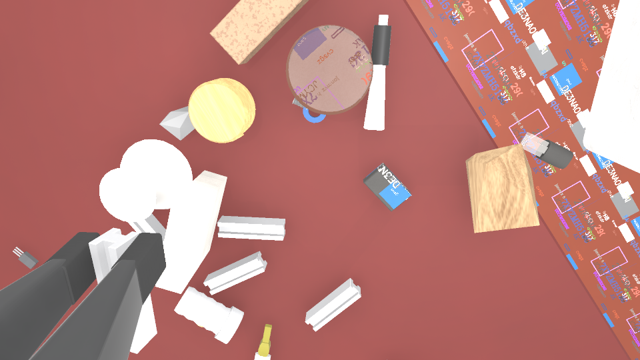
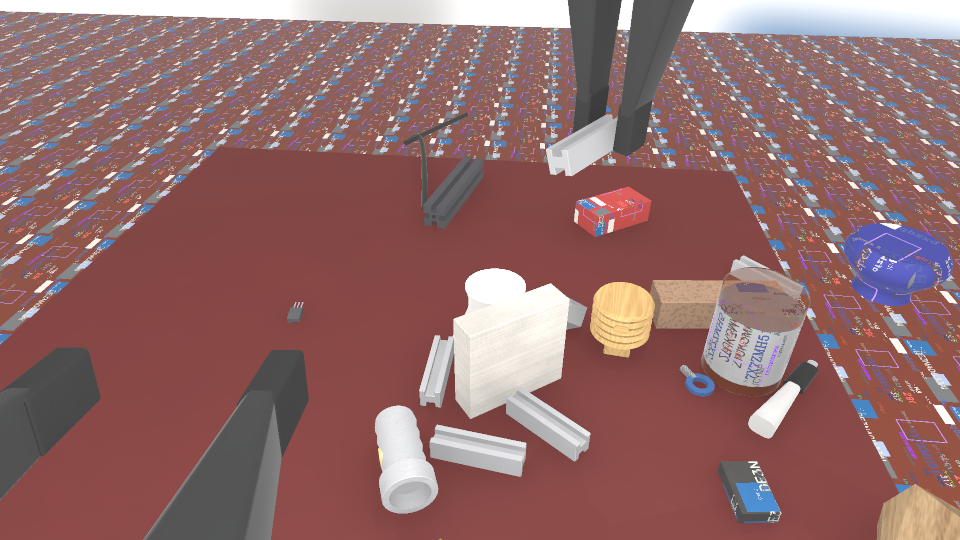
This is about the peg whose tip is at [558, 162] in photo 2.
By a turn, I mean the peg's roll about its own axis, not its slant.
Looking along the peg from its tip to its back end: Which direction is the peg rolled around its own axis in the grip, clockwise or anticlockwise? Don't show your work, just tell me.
anticlockwise

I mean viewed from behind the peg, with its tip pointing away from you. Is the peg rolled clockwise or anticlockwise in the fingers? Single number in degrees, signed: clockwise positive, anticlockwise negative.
18

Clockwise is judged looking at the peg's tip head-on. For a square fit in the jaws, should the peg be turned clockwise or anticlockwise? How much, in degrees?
clockwise, 18°

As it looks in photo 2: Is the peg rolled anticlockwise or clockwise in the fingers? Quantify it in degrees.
anticlockwise, 18°
